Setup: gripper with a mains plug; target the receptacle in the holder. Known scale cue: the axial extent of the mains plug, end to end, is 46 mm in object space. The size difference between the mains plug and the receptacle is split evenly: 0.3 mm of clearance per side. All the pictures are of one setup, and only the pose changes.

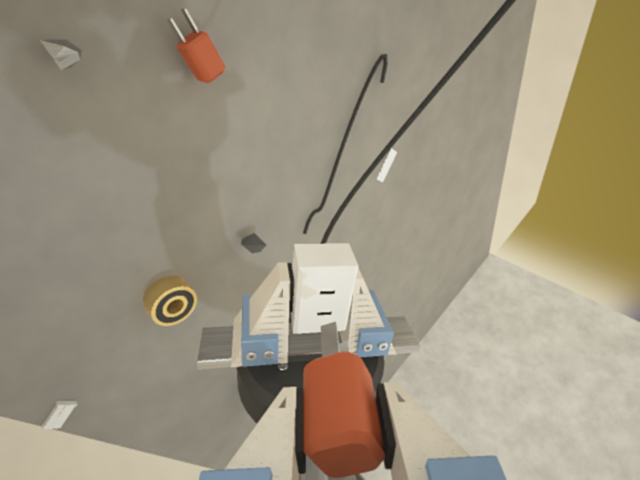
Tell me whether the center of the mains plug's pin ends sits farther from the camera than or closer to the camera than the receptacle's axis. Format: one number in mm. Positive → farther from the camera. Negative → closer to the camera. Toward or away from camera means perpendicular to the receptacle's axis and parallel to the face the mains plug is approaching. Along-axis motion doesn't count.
-1.6
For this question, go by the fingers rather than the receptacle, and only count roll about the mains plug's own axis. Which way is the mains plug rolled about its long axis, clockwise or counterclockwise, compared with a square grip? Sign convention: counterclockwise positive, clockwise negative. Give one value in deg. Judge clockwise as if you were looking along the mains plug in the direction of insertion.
21
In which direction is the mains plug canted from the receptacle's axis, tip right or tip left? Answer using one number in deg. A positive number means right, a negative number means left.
8
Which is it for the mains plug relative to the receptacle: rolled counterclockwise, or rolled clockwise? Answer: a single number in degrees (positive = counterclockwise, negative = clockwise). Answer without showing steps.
28
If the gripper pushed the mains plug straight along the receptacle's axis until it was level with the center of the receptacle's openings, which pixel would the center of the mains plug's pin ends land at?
(326, 300)
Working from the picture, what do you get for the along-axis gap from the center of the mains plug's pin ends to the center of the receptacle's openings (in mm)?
19.0 mm

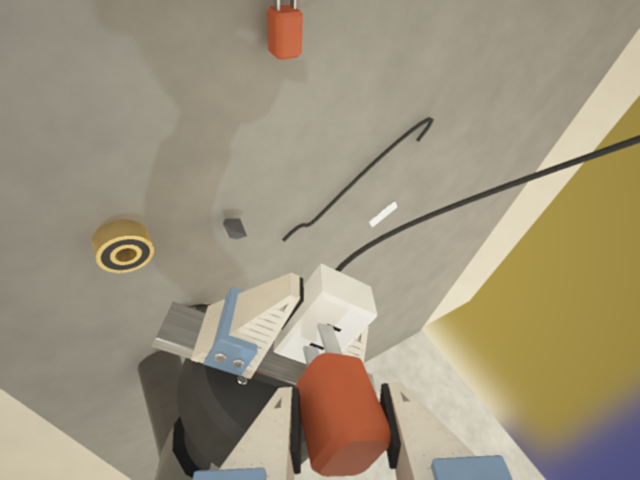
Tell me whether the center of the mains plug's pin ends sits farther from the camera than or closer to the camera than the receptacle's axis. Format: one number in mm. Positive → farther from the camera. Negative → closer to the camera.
-3.3
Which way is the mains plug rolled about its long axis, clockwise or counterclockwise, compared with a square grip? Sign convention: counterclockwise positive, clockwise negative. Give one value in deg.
-30
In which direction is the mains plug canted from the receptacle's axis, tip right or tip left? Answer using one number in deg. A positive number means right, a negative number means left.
-12
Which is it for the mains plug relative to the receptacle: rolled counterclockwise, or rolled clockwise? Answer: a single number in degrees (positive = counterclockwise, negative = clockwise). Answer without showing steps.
4
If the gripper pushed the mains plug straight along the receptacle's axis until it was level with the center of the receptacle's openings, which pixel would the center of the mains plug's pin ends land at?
(316, 332)
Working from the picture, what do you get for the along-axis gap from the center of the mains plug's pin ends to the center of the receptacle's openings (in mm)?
2.0 mm

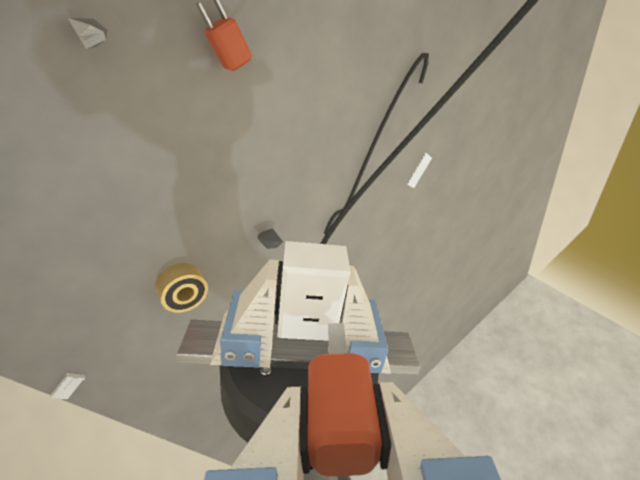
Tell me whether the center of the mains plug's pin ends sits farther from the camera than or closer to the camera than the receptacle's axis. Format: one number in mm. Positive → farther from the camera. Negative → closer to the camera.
7.0
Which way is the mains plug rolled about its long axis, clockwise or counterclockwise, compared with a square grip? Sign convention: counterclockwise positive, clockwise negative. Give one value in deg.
0
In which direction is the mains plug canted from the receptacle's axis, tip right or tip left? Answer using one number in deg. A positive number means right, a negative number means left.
1
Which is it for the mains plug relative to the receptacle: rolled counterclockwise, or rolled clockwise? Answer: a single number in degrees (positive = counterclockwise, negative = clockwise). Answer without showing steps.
9
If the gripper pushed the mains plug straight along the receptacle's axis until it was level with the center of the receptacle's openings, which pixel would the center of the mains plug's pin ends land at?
(334, 319)
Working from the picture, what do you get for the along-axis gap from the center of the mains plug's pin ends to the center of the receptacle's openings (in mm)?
8.1 mm

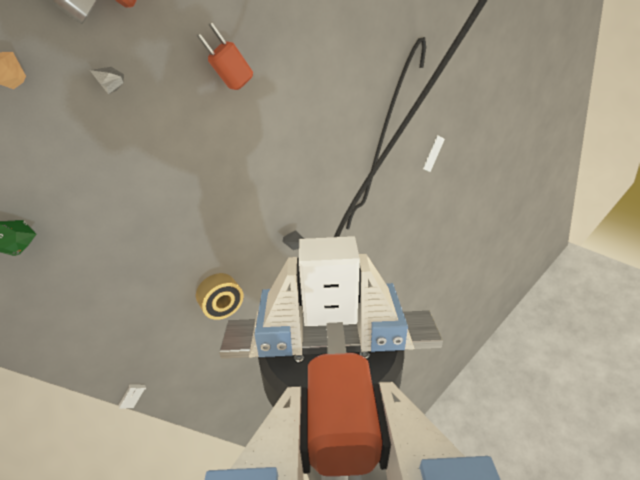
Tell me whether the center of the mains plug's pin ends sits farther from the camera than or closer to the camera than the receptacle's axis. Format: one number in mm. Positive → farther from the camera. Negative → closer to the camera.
0.0
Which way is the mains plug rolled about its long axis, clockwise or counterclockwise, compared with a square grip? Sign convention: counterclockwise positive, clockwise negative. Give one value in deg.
0
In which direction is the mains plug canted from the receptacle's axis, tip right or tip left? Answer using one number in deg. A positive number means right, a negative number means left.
0
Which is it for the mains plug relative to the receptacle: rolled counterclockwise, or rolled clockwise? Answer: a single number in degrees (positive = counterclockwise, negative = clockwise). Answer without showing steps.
0
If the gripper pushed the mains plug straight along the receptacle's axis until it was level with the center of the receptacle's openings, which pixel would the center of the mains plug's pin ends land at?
(331, 296)
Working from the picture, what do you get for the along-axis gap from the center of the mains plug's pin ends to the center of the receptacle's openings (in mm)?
21.4 mm

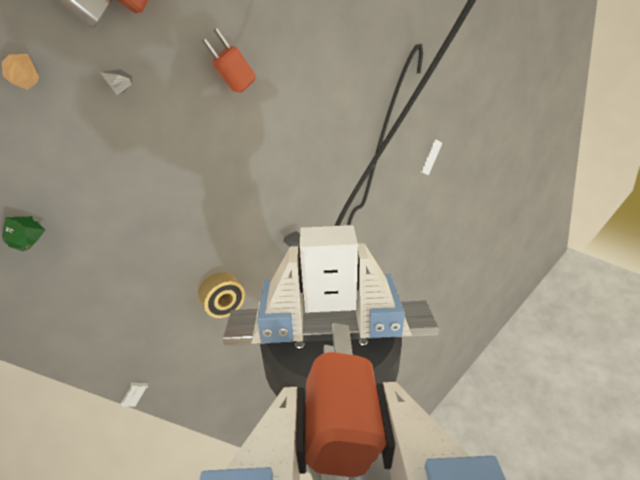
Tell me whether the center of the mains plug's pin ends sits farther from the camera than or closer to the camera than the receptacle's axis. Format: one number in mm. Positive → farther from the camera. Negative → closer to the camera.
2.7
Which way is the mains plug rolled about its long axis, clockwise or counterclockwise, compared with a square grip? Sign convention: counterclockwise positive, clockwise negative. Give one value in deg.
-17
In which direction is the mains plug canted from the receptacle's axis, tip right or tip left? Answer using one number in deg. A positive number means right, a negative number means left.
1
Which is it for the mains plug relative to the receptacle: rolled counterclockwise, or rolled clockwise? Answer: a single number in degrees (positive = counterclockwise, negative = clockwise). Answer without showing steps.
-17
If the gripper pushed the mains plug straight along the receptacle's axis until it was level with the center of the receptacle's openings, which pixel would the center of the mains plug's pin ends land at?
(331, 286)
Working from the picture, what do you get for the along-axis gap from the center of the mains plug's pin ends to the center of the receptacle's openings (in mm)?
30.1 mm

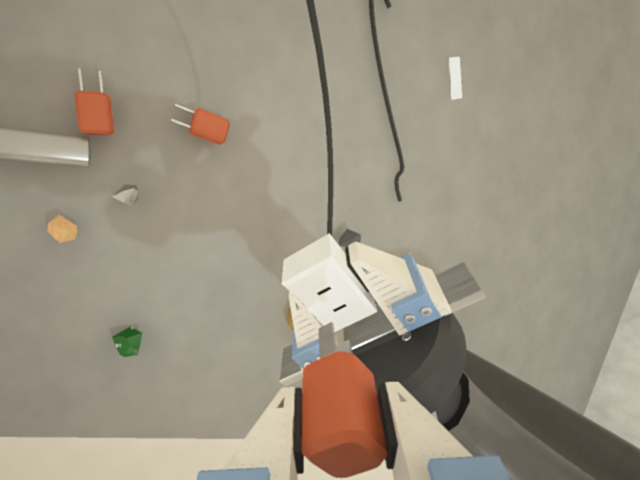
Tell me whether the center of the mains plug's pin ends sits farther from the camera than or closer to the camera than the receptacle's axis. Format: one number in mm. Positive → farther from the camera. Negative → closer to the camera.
0.1
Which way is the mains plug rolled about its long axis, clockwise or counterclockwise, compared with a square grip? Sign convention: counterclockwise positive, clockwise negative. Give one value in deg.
32
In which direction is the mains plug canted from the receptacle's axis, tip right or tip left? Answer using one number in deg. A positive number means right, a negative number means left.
0
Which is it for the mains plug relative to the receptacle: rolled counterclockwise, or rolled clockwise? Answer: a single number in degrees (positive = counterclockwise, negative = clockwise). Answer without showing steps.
0
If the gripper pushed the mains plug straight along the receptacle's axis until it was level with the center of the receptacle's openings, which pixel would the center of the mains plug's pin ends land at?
(331, 299)
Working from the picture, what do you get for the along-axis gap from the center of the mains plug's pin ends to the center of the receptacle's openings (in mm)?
19.5 mm
